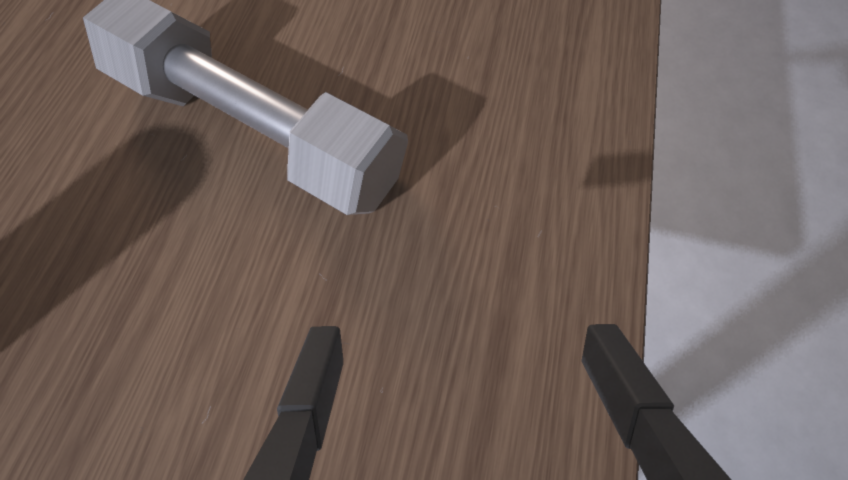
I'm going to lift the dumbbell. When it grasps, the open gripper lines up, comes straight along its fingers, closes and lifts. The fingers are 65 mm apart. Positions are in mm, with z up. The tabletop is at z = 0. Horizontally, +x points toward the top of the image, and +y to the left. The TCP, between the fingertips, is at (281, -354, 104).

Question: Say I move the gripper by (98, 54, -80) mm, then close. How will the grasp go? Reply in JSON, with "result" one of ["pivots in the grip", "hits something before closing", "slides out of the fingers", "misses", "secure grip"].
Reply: {"result": "slides out of the fingers"}
